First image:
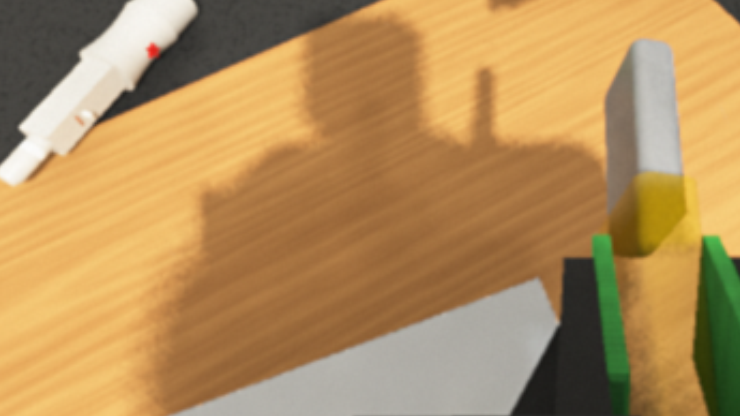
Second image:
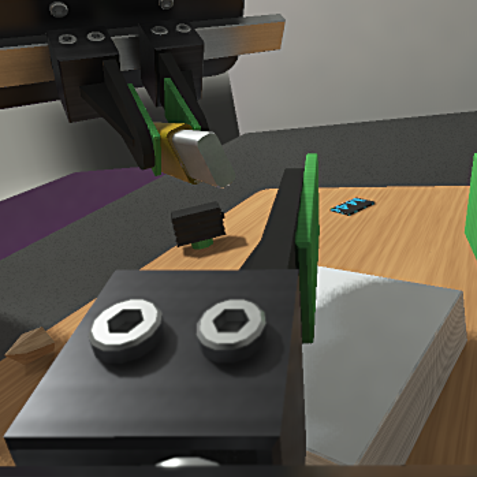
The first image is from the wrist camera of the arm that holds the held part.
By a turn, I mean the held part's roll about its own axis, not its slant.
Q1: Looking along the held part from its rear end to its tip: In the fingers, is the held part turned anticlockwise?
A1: no
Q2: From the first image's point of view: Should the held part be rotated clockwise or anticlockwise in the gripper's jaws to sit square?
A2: anticlockwise
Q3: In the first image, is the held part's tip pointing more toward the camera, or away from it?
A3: away
